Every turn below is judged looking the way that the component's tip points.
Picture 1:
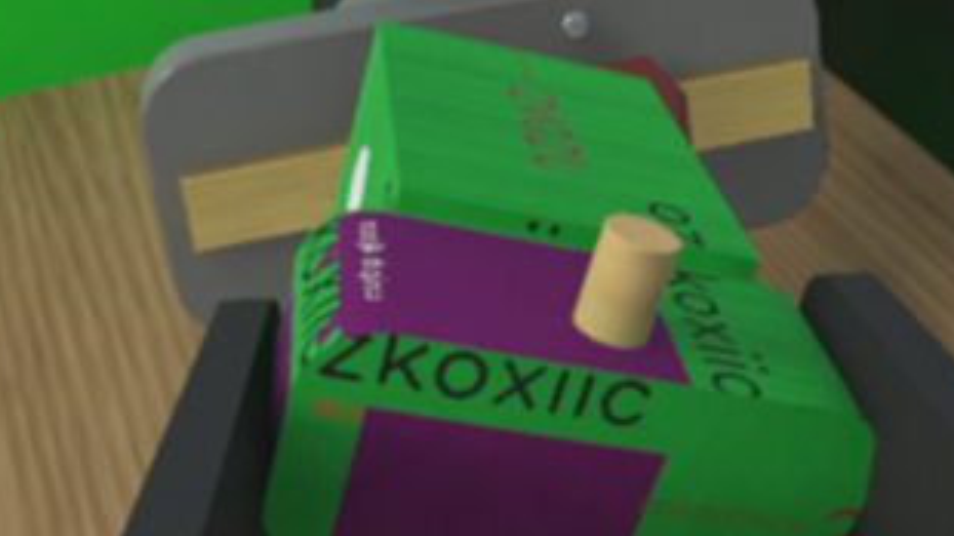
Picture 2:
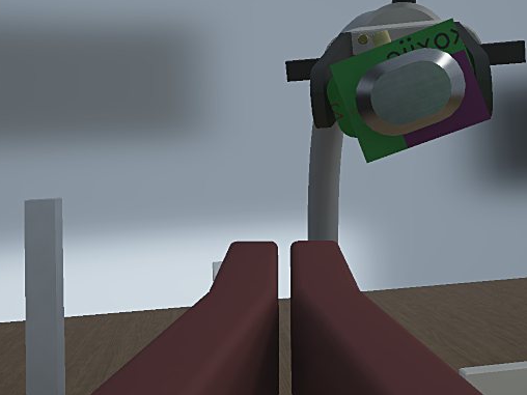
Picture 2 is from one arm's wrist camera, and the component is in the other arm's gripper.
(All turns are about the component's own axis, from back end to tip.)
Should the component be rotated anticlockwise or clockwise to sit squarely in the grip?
anticlockwise

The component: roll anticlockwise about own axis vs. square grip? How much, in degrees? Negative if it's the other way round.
-16
